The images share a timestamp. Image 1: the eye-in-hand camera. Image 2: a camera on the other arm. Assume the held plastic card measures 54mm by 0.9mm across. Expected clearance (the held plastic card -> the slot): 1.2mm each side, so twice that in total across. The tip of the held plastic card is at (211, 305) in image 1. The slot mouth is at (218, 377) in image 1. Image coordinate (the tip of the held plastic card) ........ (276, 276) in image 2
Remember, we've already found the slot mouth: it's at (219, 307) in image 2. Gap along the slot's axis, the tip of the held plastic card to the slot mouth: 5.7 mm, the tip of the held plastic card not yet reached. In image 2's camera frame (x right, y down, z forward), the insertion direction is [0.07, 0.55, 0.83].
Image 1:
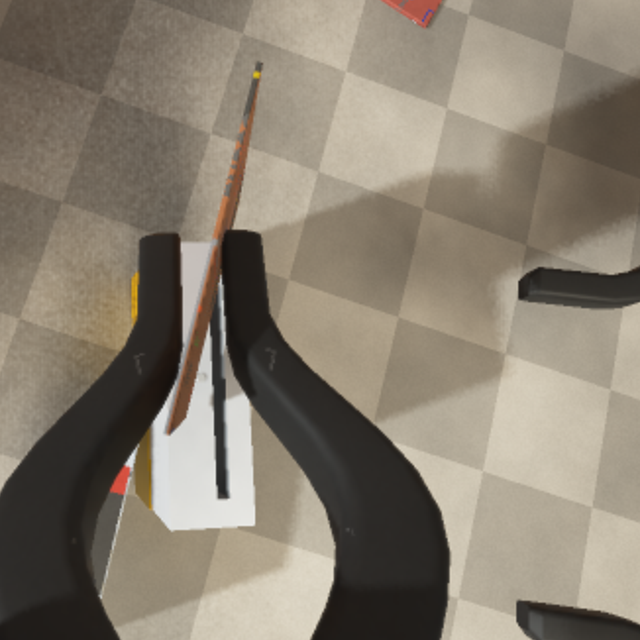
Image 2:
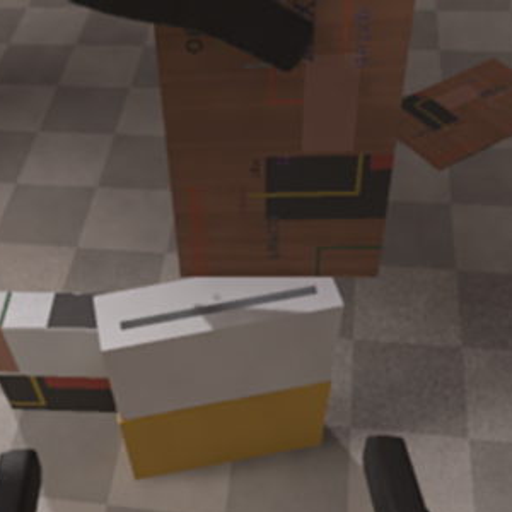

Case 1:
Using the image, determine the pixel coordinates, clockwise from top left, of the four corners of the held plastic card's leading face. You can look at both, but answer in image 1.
(234, 205), (238, 206), (187, 412), (183, 411)
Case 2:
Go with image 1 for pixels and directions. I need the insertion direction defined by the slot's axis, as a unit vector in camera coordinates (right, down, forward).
[-0.16, 0.23, 0.96]
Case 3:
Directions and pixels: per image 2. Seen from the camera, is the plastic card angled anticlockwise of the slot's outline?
No
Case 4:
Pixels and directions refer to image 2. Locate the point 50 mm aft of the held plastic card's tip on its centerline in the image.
(279, 91)
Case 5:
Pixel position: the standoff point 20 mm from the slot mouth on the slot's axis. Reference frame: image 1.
(237, 376)
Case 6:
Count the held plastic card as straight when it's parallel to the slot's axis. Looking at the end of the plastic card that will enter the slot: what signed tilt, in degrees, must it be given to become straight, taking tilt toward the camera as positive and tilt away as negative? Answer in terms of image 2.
-11°
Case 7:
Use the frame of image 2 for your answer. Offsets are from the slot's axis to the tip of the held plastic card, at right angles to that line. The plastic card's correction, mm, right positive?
-15.9 mm
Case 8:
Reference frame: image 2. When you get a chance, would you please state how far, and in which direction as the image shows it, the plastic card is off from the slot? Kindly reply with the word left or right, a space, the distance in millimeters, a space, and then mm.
right 15.9 mm
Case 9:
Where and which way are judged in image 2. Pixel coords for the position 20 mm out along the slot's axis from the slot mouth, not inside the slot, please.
(217, 255)
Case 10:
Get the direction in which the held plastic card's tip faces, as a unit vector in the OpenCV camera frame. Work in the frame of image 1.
[0.04, 0.24, 0.97]
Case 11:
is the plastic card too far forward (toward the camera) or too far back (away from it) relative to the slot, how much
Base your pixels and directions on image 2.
too far back, 6.1 mm
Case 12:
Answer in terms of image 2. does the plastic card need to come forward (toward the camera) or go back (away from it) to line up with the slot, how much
forward, 6.1 mm
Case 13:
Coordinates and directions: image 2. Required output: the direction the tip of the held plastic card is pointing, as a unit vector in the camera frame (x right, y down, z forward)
[0.09, 0.70, 0.71]
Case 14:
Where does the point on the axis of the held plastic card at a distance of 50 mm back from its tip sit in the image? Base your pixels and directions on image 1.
(213, 275)
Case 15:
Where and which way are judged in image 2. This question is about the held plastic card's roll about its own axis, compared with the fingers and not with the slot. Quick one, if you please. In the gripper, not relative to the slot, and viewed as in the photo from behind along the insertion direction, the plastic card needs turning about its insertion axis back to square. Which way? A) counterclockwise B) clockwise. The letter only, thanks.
A
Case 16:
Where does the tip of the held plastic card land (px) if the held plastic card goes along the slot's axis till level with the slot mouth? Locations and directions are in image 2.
(276, 291)
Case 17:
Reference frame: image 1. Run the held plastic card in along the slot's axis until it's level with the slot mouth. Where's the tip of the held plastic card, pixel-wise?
(207, 308)
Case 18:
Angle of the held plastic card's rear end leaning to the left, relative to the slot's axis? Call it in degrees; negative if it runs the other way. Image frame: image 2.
2
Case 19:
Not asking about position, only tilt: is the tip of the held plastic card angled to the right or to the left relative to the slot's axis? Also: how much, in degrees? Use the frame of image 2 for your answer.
right, 2°
